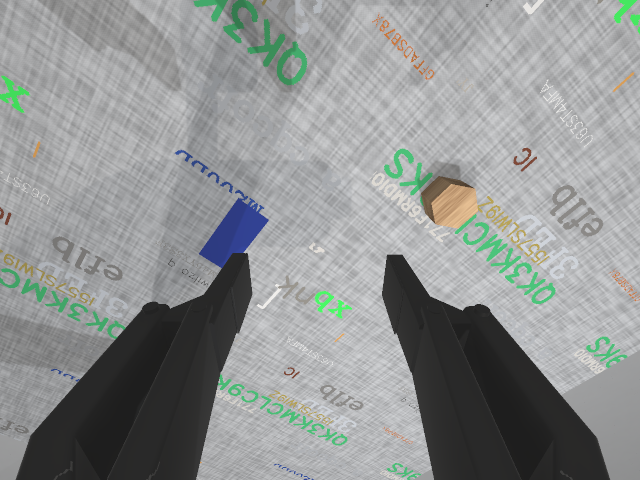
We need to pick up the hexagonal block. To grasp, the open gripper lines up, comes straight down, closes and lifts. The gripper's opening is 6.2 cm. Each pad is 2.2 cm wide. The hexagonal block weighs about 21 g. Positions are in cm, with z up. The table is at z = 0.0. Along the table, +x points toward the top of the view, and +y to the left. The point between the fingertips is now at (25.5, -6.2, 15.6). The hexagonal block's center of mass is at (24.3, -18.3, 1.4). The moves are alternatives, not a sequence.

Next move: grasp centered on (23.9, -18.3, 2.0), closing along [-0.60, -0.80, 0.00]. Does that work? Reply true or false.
true

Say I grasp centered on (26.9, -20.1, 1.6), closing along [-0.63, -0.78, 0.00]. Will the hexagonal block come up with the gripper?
No.

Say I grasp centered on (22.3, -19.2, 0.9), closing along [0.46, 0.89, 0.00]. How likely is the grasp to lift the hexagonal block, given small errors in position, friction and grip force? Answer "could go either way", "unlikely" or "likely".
unlikely

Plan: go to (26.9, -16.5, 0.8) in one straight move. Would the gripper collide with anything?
Yes.

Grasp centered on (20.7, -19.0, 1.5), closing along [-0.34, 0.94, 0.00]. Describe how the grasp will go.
The fingers miss it, and close on air.

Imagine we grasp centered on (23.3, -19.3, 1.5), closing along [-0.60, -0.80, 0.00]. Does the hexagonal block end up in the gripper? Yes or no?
No
